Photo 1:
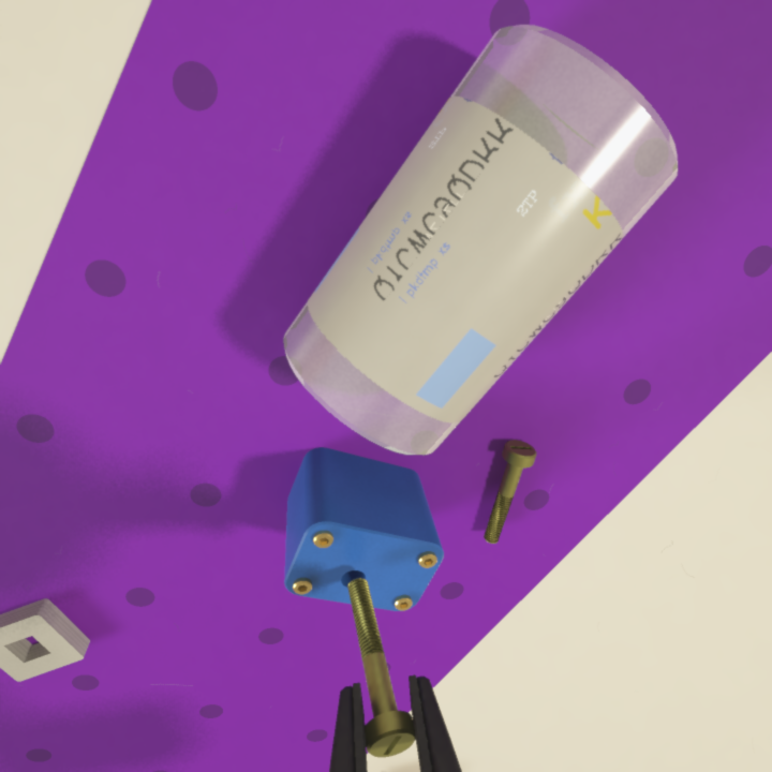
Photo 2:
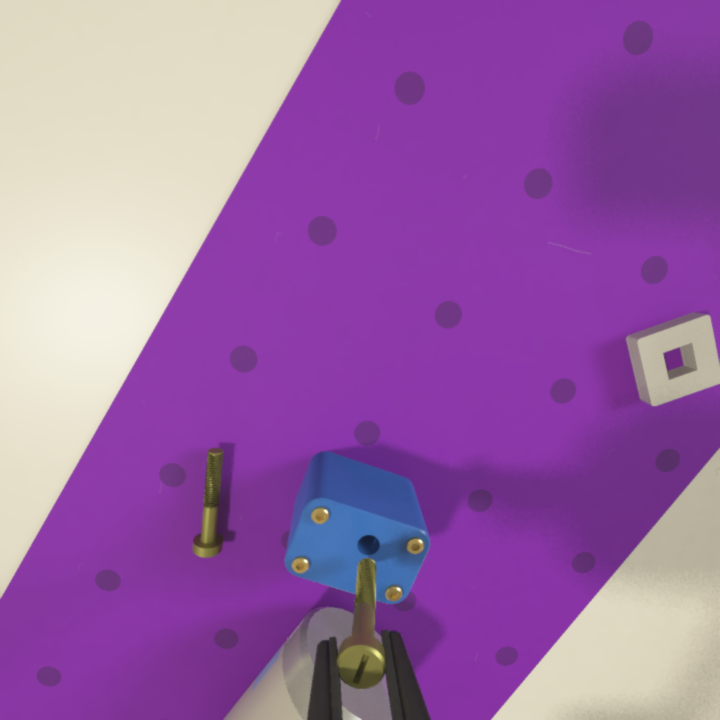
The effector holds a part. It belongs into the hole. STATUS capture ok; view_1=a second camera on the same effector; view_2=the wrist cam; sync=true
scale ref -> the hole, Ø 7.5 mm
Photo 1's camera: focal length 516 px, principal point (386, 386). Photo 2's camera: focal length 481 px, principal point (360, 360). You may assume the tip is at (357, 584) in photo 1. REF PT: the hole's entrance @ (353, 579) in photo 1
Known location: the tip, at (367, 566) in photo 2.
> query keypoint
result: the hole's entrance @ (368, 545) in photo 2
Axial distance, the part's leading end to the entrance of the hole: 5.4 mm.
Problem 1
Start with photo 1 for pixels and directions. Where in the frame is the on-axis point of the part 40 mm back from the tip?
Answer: (390, 734)
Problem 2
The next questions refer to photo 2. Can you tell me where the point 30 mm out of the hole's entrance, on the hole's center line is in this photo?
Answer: (375, 612)
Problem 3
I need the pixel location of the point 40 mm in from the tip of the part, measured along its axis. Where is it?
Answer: (361, 661)
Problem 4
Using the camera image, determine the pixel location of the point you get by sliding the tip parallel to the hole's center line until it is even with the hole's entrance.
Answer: (366, 555)
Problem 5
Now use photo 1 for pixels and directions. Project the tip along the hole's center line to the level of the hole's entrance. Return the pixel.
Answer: (356, 569)
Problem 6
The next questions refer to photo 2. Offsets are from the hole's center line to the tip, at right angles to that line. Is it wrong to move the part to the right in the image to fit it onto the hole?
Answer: No
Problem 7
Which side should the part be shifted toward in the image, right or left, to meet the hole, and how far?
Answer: Right, 1 mm
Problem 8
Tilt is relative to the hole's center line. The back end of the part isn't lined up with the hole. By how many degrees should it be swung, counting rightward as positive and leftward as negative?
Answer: +5°
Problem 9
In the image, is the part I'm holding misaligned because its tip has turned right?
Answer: Yes
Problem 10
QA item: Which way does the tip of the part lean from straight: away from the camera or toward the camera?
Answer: The tip leans 5° away from the camera.
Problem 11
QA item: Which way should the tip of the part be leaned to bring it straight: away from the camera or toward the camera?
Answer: The tip should be leaned 5° toward the camera.
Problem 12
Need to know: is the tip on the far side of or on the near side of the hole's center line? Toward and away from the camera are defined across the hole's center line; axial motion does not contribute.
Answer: far side
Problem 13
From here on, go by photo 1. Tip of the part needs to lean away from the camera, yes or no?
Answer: Yes
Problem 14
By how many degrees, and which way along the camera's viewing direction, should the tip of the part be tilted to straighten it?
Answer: 5° away from the camera
